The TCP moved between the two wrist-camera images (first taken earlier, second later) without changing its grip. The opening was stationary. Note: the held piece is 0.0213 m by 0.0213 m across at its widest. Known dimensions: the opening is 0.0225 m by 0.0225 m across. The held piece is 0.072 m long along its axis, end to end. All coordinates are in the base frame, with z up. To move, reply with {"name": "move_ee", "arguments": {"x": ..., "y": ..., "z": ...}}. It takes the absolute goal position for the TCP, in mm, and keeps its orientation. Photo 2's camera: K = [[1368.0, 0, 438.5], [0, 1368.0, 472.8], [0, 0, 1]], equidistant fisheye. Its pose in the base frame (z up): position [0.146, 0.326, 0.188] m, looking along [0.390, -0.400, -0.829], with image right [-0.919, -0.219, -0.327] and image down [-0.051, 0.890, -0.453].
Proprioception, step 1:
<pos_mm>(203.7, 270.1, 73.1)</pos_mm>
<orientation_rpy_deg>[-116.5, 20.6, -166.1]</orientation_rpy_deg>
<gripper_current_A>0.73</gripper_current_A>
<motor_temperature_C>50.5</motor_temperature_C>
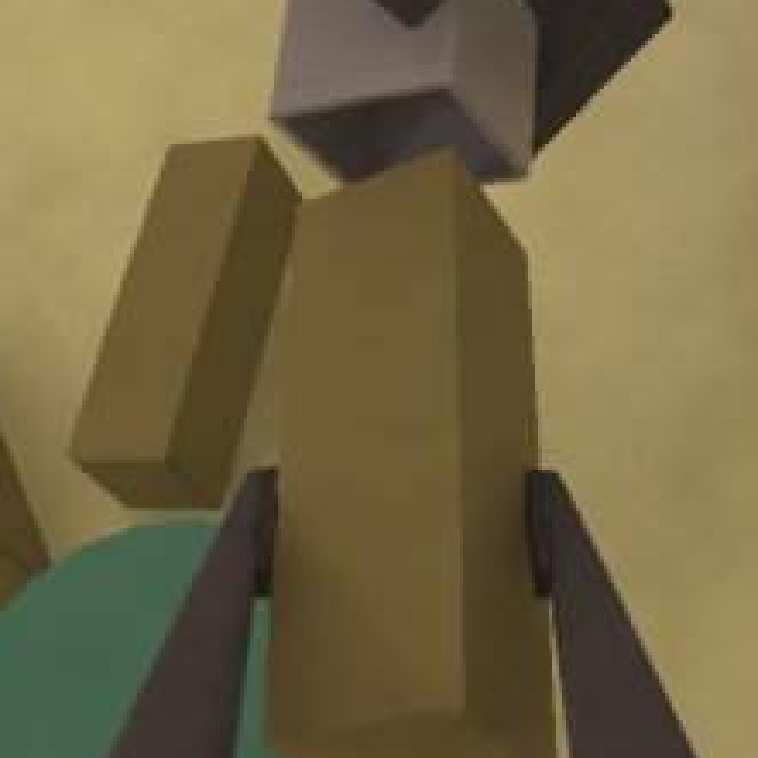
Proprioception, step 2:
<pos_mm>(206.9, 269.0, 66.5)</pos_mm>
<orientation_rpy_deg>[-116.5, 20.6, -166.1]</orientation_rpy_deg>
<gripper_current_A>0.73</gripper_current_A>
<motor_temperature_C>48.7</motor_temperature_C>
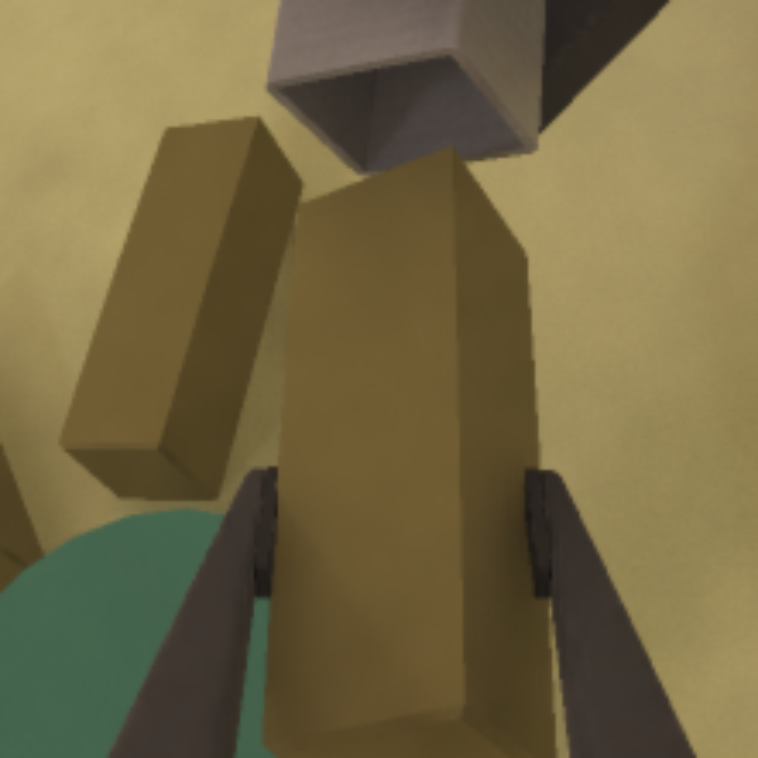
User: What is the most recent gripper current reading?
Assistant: 0.73 A
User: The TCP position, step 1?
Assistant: (203.7, 270.1, 73.1)
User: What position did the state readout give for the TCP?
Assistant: (206.9, 269.0, 66.5)
